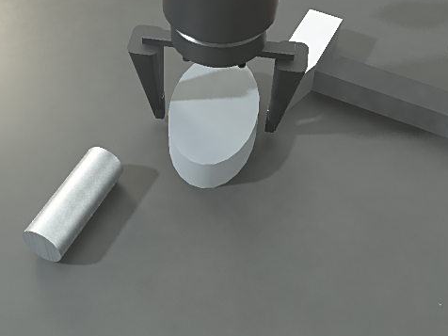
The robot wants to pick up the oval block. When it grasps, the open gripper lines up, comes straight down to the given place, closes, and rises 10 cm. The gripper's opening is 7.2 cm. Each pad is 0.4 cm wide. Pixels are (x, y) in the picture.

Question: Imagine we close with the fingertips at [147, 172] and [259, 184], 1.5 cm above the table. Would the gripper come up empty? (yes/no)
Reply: yes
